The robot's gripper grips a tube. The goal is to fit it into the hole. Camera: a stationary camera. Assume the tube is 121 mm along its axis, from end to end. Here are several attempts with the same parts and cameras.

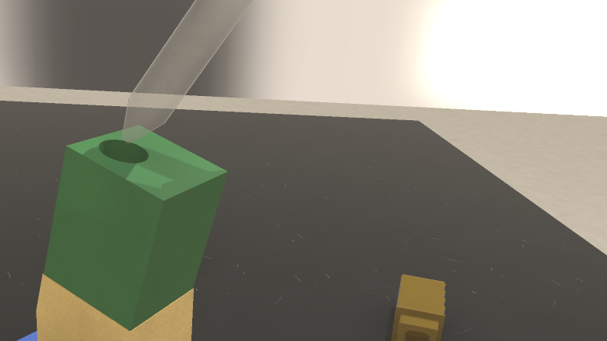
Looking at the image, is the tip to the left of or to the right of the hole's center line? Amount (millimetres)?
right, 0.1 mm
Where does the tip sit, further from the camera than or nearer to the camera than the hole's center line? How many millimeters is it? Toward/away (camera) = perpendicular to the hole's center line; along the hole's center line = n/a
further, 3.3 mm
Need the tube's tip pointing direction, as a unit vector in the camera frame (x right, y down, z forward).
[-0.60, 0.73, 0.33]

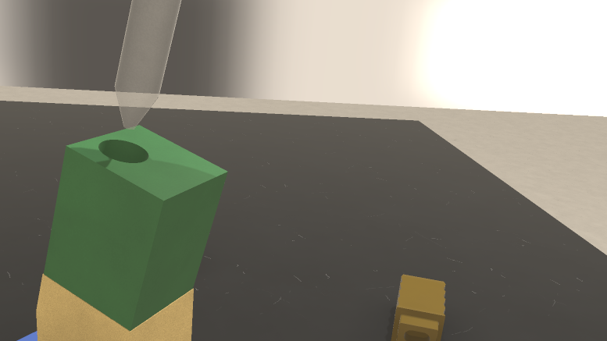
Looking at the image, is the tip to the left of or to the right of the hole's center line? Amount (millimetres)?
0.0 mm
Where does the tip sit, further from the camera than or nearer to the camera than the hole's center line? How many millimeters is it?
0.0 mm
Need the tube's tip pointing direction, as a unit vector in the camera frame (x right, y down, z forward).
[-0.28, 0.85, 0.44]

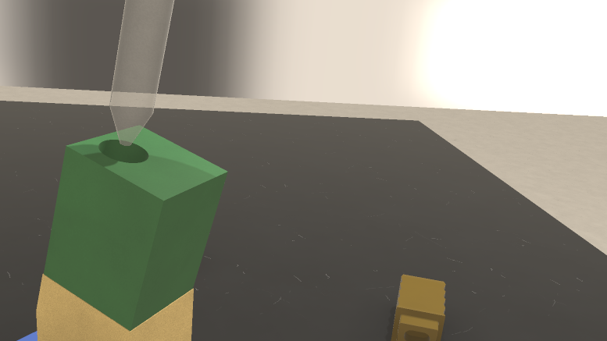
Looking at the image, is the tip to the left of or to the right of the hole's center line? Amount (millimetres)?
0.0 mm
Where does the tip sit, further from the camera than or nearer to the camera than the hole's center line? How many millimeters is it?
further, 1.0 mm
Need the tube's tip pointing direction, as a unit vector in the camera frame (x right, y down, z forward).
[-0.24, 0.86, 0.45]

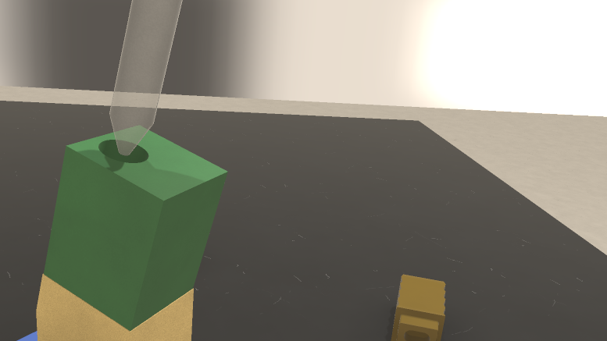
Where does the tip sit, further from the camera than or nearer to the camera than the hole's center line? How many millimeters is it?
nearer, 5.5 mm
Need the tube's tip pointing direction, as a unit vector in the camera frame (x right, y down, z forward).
[-0.28, 0.85, 0.45]

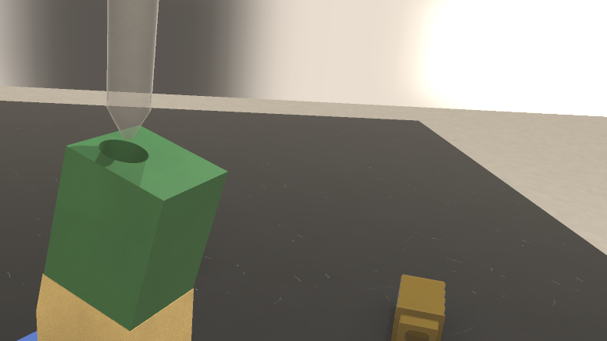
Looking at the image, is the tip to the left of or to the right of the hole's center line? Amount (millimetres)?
right, 0.4 mm
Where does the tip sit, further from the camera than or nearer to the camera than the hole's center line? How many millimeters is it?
further, 5.3 mm
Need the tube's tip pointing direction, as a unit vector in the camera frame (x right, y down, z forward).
[-0.17, 0.70, 0.70]

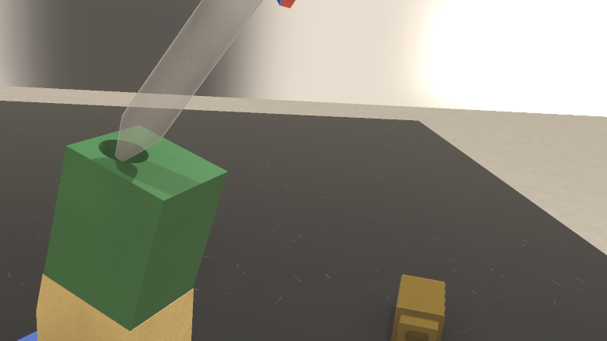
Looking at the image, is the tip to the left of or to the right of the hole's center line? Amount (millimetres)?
left, 1.2 mm
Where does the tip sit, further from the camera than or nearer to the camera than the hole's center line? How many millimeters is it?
nearer, 11.3 mm
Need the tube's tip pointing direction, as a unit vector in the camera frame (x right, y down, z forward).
[-0.60, 0.72, 0.35]
